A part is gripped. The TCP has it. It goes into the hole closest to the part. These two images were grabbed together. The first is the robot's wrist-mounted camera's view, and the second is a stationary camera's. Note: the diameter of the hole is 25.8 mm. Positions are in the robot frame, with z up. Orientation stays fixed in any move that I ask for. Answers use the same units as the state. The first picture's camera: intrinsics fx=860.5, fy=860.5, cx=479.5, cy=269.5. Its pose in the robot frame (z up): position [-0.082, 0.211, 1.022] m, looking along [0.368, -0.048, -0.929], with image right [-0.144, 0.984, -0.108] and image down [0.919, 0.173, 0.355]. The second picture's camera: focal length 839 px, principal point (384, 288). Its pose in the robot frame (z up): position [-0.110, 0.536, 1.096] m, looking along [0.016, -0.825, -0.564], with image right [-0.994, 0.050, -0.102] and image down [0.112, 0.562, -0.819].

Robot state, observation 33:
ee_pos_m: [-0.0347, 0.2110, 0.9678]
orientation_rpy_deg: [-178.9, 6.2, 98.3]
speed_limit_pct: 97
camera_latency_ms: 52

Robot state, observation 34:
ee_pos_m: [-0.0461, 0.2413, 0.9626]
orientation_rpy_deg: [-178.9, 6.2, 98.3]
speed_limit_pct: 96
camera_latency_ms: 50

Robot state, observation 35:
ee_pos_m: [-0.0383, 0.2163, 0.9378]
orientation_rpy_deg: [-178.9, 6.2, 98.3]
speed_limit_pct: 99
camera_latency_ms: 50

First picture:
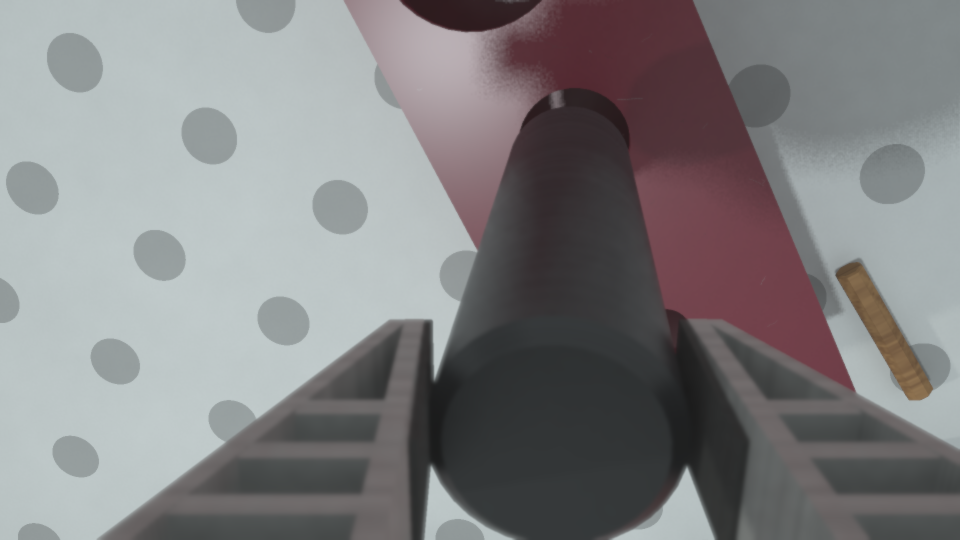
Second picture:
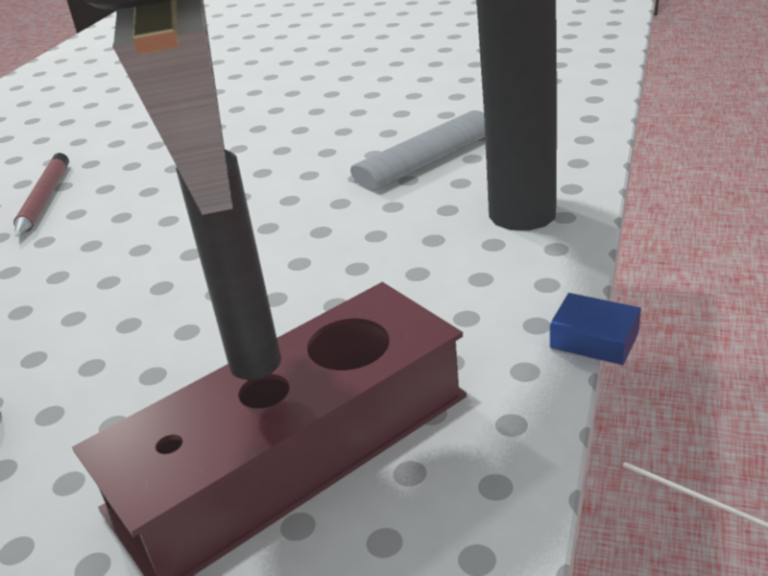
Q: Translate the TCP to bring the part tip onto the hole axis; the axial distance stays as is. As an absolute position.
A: [-0.0393, 0.2171, 0.9378]
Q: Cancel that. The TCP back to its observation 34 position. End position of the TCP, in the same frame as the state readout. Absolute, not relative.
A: [-0.0461, 0.2413, 0.9626]
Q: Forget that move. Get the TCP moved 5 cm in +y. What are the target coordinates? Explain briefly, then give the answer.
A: Now at [-0.0383, 0.2163, 0.9378]
Move by [0.0000, 0.0500, 0.0000]
x: -0.0383 + 0.0000 = -0.0383
y: 0.2163 + 0.0500 = 0.2663
z: 0.9378 + 0.0000 = 0.9378
Answer: [-0.0383, 0.2663, 0.9378]
